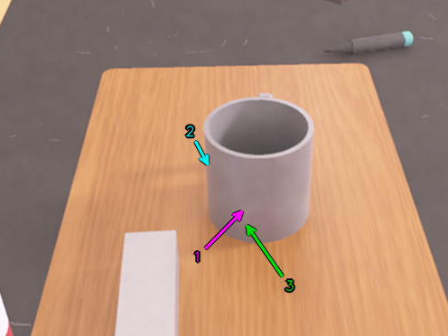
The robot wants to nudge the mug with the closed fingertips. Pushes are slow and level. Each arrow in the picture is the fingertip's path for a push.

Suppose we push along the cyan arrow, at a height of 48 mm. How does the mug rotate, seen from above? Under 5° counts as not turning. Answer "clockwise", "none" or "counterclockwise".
counterclockwise
